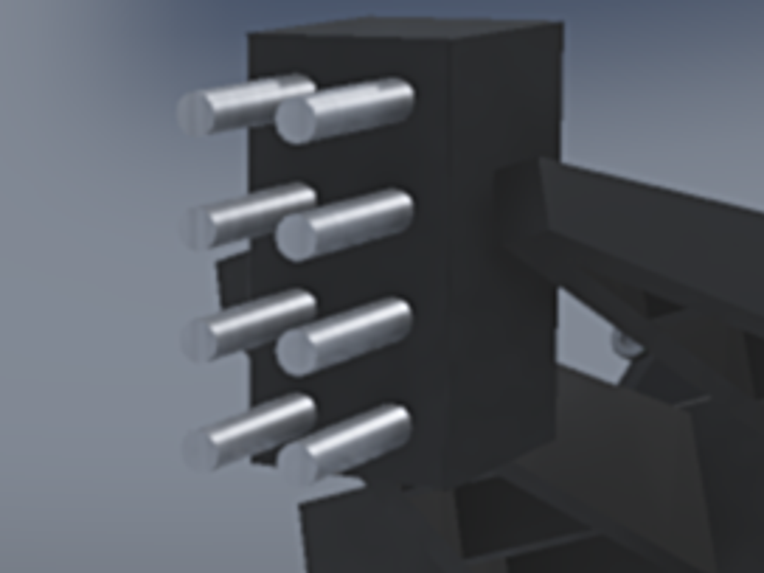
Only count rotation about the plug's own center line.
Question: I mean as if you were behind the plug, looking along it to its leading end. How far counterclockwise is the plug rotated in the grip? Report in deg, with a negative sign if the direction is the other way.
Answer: +20

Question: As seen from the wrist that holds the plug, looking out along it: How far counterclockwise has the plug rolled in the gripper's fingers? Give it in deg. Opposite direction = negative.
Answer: +20

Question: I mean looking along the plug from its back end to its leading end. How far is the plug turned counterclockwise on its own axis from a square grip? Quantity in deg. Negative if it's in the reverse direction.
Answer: +20
